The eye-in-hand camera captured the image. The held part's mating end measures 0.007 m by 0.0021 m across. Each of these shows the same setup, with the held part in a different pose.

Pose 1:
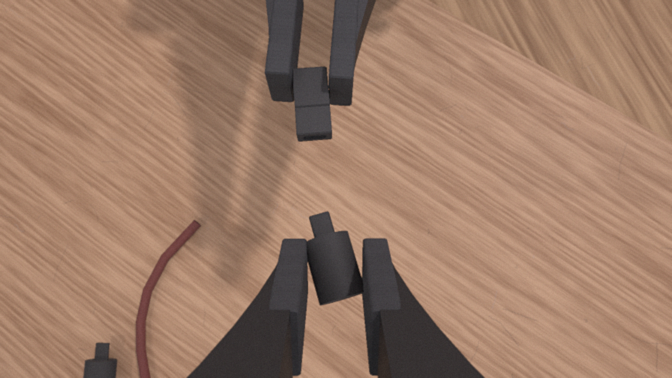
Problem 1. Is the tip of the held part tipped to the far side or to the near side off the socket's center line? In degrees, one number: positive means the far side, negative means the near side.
0

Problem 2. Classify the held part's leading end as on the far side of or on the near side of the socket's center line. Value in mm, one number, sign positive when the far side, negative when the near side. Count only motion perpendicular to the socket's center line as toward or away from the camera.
+9.4

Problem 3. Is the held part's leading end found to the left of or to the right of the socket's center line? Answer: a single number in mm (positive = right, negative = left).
-0.5

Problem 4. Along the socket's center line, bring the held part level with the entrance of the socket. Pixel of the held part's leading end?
(313, 147)

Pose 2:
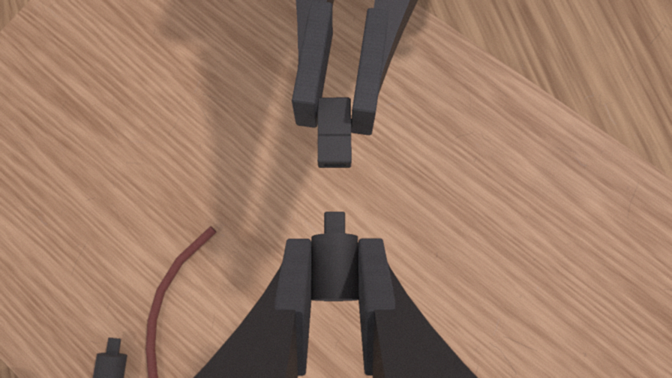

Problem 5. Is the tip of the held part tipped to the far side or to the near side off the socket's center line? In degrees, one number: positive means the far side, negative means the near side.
0

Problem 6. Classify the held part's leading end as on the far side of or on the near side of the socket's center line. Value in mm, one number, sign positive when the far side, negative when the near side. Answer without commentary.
0.0

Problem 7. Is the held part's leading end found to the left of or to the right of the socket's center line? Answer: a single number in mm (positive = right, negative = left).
0.0

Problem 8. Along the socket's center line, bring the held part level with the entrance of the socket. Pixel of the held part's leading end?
(334, 165)

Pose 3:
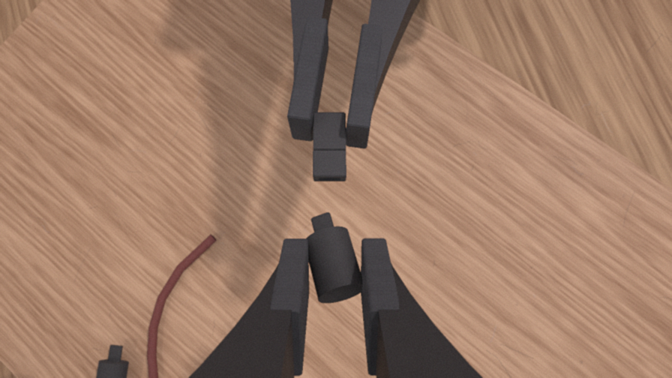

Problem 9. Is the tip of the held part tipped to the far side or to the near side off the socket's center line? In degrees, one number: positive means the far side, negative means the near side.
+16

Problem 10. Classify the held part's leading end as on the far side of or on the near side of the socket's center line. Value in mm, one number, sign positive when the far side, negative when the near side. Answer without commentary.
+0.6

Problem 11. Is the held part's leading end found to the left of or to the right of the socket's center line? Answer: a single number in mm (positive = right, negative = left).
-3.1

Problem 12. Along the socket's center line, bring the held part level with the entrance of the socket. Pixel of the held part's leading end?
(320, 179)

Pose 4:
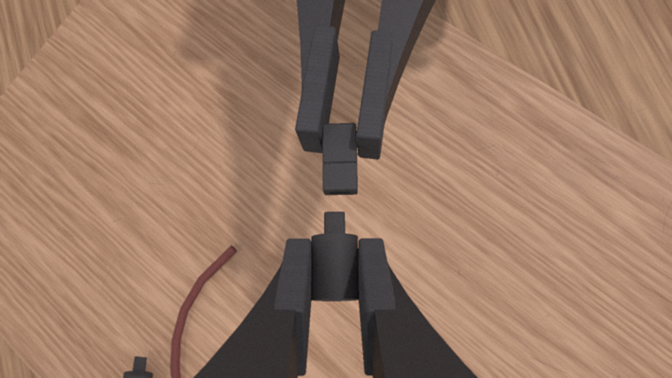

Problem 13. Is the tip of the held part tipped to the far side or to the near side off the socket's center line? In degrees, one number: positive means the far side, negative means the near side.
0

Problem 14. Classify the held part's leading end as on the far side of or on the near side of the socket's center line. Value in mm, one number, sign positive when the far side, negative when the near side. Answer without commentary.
0.0

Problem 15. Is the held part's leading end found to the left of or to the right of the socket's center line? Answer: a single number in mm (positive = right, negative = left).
-2.0

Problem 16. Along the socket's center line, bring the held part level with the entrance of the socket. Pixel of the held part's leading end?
(334, 192)

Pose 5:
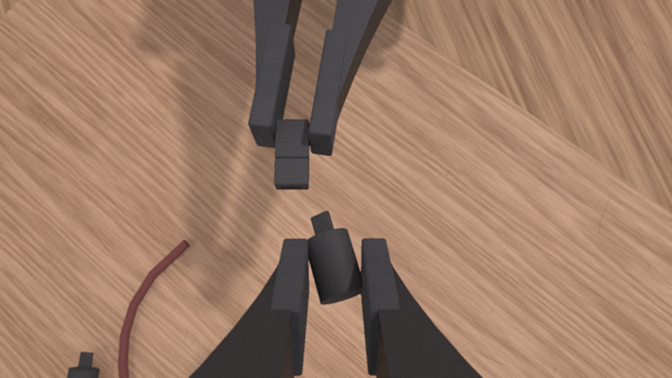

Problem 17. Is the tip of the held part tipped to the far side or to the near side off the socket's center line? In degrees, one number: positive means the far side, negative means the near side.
+8

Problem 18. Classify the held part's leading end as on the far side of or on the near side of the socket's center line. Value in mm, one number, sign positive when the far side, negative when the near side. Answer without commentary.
-1.0

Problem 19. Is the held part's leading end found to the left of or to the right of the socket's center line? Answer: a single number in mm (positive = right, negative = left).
+9.4

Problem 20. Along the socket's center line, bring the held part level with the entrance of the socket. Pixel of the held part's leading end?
(319, 186)

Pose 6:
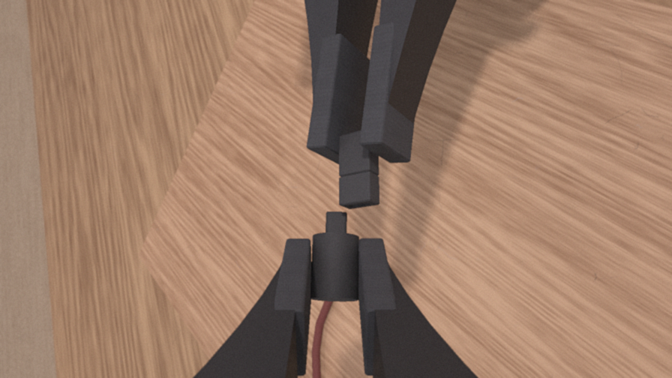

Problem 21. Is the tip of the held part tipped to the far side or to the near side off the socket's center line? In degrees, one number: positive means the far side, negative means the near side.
+1

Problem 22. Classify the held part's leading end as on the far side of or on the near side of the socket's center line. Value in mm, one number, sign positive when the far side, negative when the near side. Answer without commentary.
+8.2

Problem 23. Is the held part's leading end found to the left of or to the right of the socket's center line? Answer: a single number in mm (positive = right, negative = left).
-7.3

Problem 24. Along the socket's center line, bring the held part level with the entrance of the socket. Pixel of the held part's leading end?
(336, 211)

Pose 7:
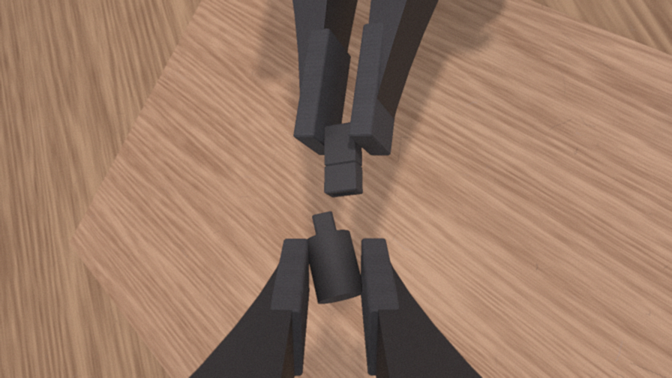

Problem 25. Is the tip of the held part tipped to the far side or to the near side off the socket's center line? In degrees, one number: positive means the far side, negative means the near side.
+5

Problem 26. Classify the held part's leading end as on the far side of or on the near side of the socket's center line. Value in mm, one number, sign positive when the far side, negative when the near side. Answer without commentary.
+2.8

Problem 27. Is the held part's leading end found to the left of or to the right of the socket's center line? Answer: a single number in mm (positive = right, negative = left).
-7.2

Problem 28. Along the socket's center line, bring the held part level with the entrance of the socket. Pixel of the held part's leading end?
(322, 196)

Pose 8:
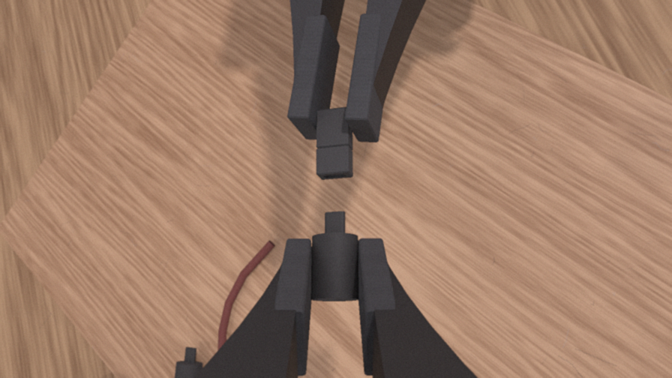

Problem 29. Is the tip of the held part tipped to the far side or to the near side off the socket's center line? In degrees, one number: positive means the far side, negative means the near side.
0

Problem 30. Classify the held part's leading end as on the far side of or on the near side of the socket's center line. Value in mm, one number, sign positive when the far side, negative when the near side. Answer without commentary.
0.0

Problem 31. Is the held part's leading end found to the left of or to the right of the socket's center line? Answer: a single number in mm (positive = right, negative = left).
+0.1

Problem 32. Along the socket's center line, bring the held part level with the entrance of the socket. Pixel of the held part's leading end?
(335, 176)
